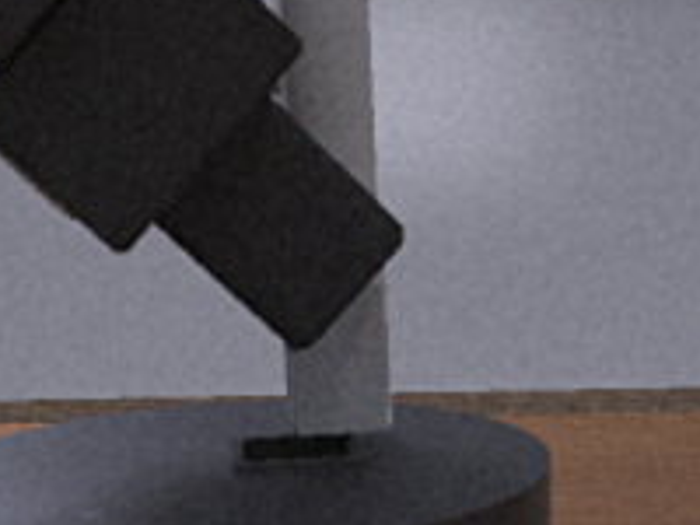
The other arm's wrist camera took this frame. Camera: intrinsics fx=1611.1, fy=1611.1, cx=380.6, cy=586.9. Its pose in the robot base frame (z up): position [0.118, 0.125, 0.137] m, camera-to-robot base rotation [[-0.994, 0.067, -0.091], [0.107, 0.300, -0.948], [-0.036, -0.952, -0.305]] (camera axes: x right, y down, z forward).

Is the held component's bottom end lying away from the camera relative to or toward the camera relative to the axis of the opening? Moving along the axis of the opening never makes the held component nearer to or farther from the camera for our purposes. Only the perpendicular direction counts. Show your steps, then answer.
Tip at (339, 428), opening at (295, 447)
Gap along the axis ≈ 0.9 mm
Pushed straight in, it lands at (339, 434)
Its miss has a component of 10.3 px away from the camera
Scale that way ≈ 1.56 px/mm
Offset = 10.3 / 1.56 = 6.6 mm
=> Away
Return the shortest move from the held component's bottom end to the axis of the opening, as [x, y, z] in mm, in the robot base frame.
[6.6, 6.2, 0.0]
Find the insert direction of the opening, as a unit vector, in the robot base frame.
[0.00, 0.00, -1.00]
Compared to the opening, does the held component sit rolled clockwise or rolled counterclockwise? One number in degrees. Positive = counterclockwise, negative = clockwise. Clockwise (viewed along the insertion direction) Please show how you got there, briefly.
Across its tip, its midline runs from (293, 431) to (384, 425)
Matched to the opening, that would run from (293, 431) to (384, 426)
So it's rolled about 1° counterclockwise
=> 1
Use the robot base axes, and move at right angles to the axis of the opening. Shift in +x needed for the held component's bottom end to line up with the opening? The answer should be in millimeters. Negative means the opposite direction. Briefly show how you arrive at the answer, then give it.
Move right ≈ -6.2 mm, along [-1.00, 0.06, 0.00]
Move away from the camera ≈ -6.6 mm, along [-0.06, -1.00, 0.00]
x: -6.2 × -1.0 + -6.6 × -0.06 = 6.6 mm
=> 6.6
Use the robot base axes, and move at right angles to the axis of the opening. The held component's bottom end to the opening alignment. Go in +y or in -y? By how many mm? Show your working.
Move right ≈ -6.2 mm, along [-1.00, 0.06, 0.00]
Move away from the camera ≈ -6.6 mm, along [-0.06, -1.00, 0.00]
y: -6.2 × 0.06 + -6.6 × -1.0 = 6.2 mm
=> +y, 6.2 mm
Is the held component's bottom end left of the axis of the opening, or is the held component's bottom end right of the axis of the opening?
Right
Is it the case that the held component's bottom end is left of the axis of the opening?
No
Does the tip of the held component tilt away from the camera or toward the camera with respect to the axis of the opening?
Toward
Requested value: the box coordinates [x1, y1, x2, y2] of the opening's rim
[241, 432, 353, 462]
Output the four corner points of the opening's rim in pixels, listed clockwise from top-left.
(241, 438), (344, 432), (353, 455), (243, 462)
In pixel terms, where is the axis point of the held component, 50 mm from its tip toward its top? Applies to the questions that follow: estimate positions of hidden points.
(320, 58)
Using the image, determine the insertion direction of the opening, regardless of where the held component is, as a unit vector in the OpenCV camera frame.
[0.04, 0.95, 0.31]
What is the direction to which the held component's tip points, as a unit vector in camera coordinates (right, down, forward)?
[0.04, 0.98, 0.20]
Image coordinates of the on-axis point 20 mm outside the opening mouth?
(287, 300)
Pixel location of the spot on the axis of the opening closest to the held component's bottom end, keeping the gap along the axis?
(295, 440)
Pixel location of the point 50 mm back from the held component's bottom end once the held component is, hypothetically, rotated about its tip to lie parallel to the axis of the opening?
(322, 55)
